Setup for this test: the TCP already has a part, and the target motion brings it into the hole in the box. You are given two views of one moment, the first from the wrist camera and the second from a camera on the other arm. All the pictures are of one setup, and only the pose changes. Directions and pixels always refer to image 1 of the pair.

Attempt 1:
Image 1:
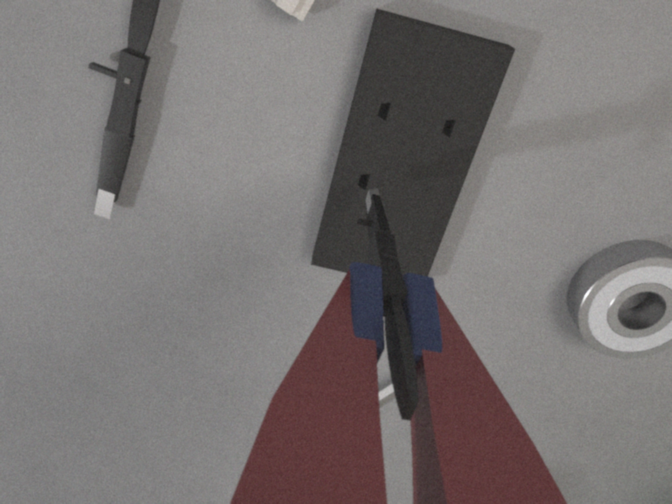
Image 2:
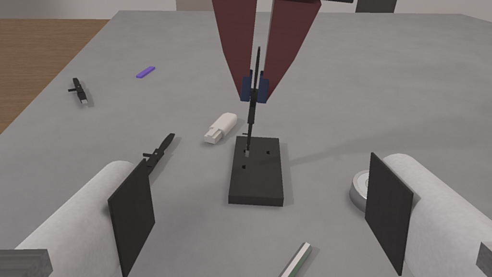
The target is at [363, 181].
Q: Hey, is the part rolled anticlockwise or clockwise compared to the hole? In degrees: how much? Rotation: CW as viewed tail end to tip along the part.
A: 0 deg

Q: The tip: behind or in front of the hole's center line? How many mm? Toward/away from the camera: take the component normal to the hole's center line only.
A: 0 mm

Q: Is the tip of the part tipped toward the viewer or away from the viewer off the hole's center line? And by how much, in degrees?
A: 1 deg toward
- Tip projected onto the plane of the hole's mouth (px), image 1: [370, 181]
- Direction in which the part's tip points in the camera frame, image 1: [-0.02, -0.49, 0.87]

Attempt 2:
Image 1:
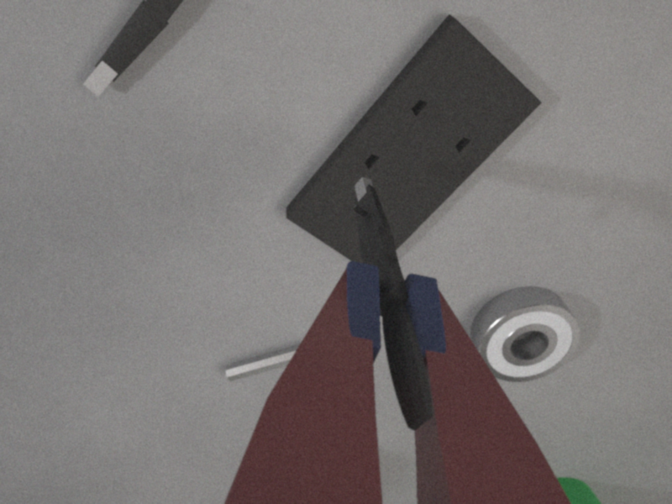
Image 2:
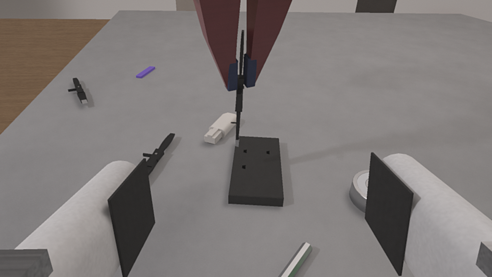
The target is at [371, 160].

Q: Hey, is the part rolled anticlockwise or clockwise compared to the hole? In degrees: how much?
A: 1 deg anticlockwise

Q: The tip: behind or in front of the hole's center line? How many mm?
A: 4 mm in front

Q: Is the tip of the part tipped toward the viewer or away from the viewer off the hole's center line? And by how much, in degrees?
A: 2 deg toward
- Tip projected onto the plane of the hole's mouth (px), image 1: [354, 154]
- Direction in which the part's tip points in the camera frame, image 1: [-0.07, -0.56, 0.83]

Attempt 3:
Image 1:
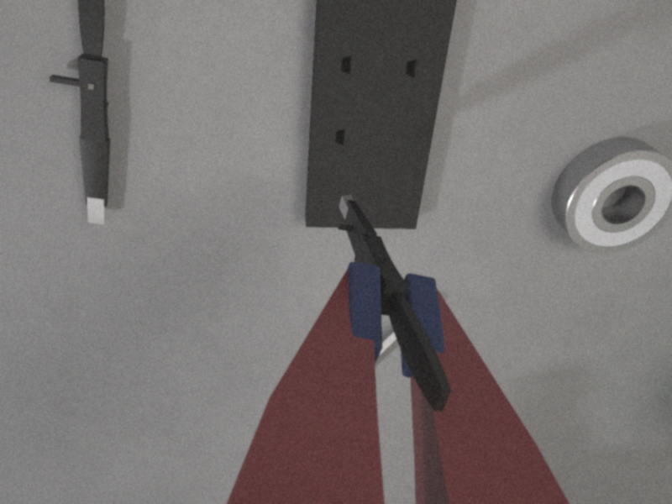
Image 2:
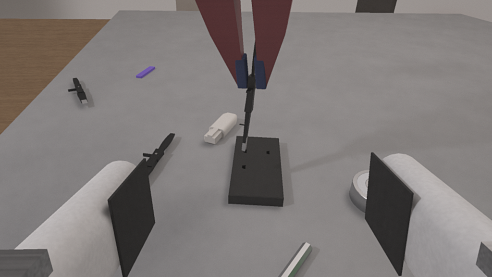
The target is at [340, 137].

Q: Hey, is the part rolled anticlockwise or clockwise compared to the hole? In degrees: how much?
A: 10 deg clockwise

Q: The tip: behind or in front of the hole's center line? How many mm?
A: 11 mm behind

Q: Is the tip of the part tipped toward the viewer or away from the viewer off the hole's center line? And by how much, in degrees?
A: 5 deg away
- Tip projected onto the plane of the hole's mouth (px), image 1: [336, 167]
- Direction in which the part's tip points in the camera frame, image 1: [-0.17, -0.45, 0.88]

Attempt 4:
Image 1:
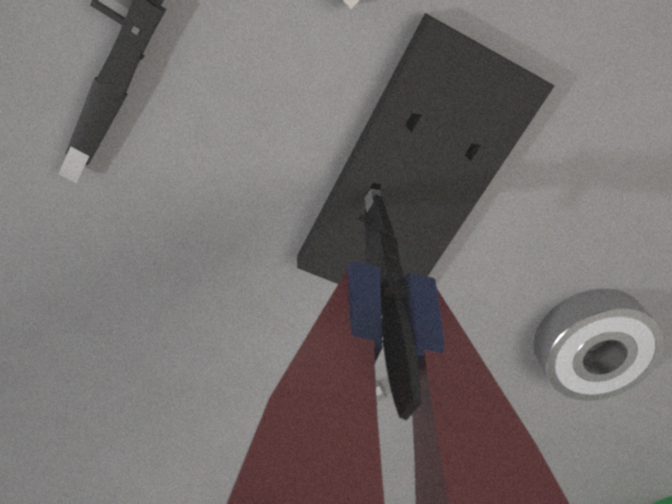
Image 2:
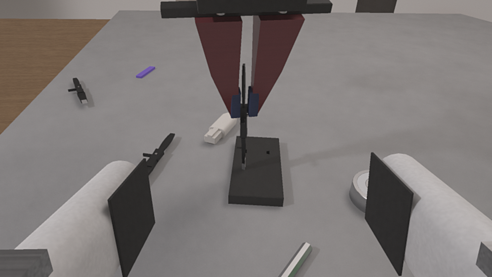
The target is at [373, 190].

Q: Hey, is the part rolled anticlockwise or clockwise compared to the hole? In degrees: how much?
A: 3 deg clockwise

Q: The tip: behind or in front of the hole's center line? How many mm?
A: 1 mm behind
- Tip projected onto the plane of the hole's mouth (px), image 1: [371, 194]
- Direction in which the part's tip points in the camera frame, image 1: [-0.02, -0.49, 0.87]

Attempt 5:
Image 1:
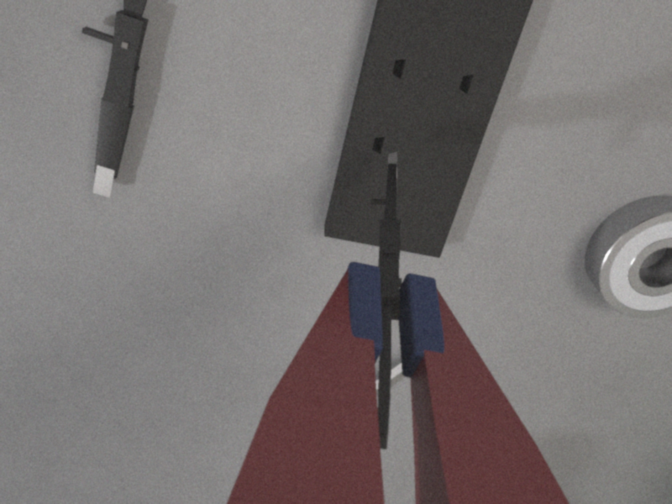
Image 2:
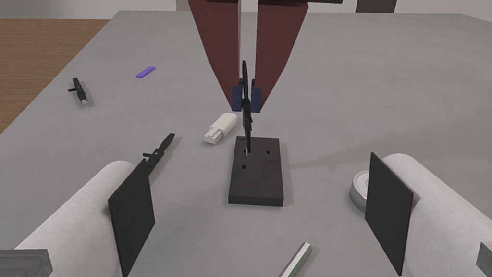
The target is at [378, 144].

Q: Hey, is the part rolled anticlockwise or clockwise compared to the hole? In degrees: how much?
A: 16 deg anticlockwise

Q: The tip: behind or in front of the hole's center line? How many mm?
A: 1 mm behind

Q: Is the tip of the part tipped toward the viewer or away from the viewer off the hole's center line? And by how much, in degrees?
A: 12 deg toward
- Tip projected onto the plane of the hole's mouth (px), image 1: [388, 146]
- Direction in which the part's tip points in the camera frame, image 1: [0.10, -0.69, 0.72]

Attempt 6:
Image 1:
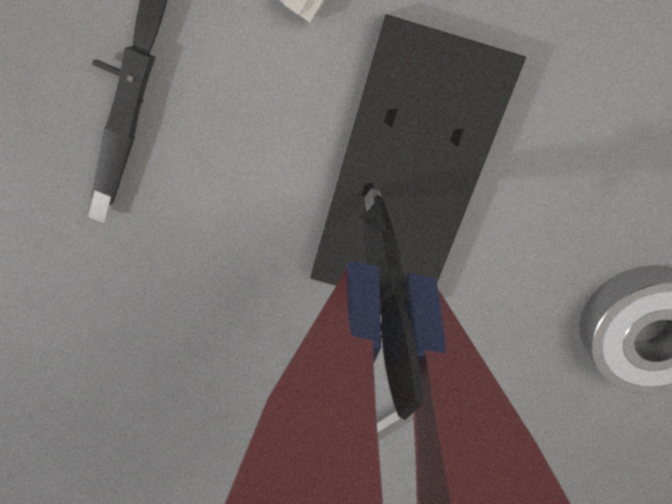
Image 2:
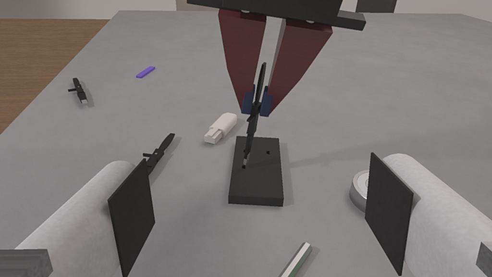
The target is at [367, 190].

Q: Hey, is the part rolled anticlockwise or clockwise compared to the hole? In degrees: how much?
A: 20 deg clockwise

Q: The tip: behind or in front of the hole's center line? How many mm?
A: 0 mm

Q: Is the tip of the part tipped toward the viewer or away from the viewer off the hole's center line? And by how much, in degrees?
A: 6 deg toward
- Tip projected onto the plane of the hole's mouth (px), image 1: [371, 191]
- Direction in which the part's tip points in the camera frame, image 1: [-0.02, -0.49, 0.87]
